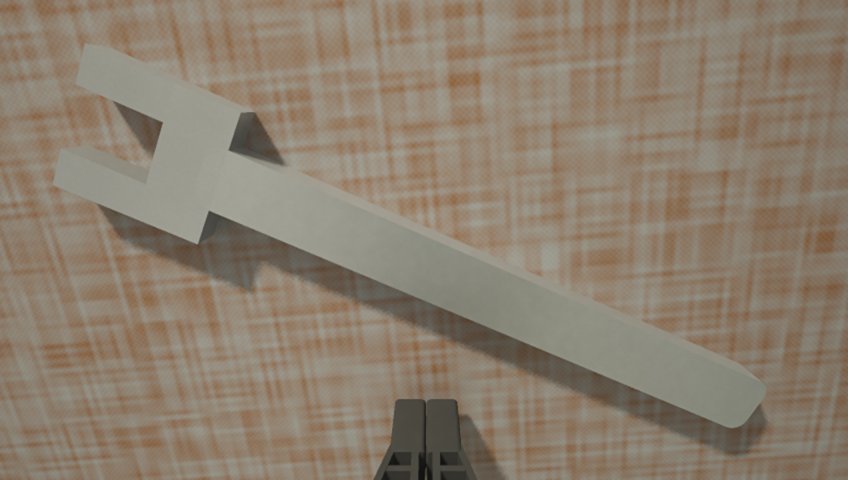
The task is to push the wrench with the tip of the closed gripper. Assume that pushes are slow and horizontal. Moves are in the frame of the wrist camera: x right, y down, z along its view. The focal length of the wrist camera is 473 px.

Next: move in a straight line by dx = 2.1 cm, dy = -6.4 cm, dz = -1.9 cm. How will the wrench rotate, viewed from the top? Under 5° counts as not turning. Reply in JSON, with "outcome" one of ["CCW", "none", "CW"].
{"outcome": "CCW"}
